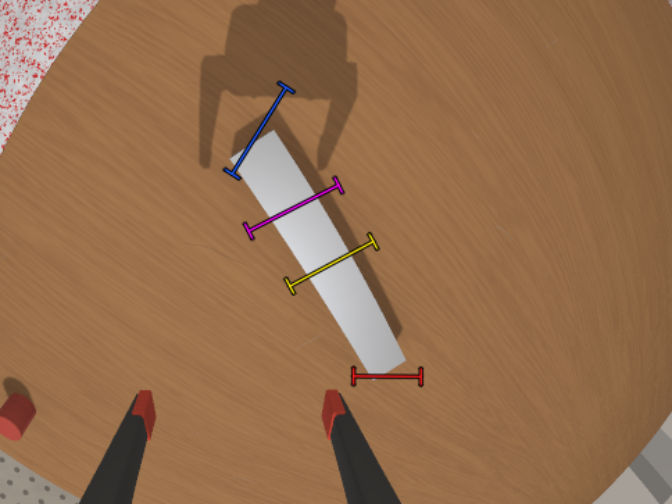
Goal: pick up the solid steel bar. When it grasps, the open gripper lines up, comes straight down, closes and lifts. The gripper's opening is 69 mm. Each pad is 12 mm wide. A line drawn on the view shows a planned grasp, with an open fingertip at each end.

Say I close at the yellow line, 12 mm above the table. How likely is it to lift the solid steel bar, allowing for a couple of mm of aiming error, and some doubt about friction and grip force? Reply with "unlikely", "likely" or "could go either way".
likely
